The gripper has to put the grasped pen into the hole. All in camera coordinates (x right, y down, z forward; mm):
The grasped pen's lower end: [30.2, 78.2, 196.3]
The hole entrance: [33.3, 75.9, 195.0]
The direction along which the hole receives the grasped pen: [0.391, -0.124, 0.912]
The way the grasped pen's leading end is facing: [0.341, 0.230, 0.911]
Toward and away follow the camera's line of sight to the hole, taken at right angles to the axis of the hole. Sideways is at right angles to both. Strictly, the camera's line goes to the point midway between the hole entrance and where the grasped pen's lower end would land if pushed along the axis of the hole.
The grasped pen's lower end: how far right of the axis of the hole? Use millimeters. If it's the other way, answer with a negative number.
-2.1
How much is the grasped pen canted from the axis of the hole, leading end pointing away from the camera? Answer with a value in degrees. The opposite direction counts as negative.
20
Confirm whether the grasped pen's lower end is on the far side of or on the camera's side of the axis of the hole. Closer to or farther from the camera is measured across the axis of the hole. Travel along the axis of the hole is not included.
far side
